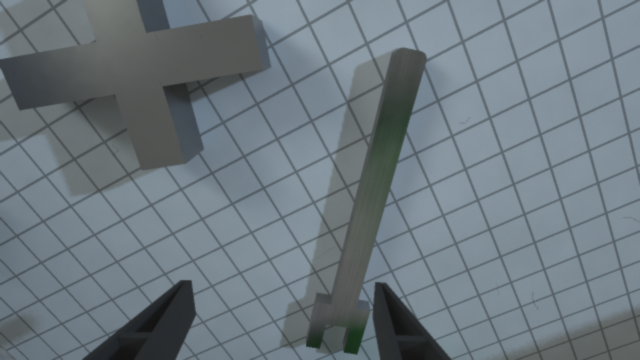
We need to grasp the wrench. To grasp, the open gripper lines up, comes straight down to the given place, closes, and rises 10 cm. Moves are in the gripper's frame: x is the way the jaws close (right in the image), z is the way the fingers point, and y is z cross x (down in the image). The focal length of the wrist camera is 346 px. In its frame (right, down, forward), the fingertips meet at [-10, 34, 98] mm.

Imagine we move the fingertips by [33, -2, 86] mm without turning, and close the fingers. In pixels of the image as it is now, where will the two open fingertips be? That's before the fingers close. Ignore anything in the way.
[315, 186] and [414, 187]

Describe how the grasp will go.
It's held firmly, and lifts cleanly.

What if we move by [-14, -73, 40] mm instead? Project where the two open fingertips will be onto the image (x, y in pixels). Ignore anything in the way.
[168, 28] and [326, 30]
